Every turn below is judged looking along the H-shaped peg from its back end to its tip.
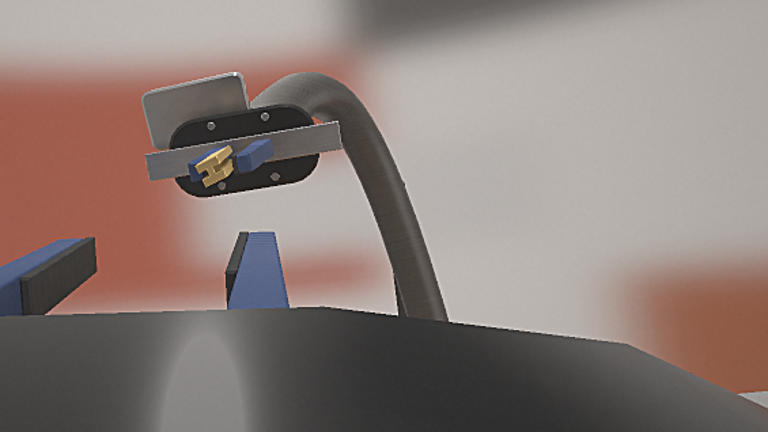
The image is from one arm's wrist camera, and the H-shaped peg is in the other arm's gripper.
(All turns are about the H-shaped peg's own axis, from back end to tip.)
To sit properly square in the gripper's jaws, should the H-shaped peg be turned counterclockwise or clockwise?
counterclockwise

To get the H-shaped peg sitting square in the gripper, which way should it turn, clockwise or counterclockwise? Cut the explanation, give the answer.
counterclockwise
